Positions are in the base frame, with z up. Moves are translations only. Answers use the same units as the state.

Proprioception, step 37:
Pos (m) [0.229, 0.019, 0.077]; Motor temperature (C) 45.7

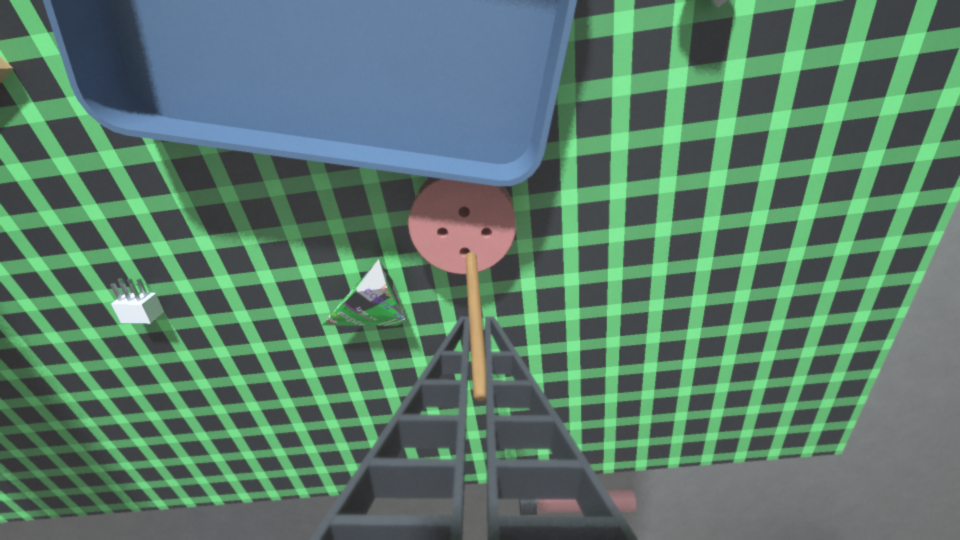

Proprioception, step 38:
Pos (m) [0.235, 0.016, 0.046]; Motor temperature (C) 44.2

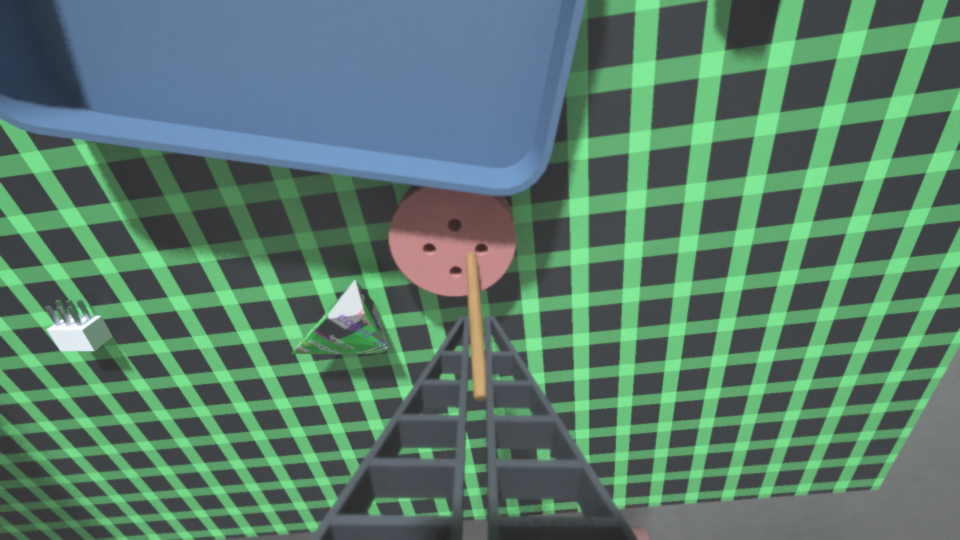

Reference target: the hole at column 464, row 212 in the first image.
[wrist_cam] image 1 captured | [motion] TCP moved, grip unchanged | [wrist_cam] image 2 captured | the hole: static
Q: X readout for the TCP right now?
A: 0.235
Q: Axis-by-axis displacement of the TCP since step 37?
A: [0.006, -0.003, -0.031]
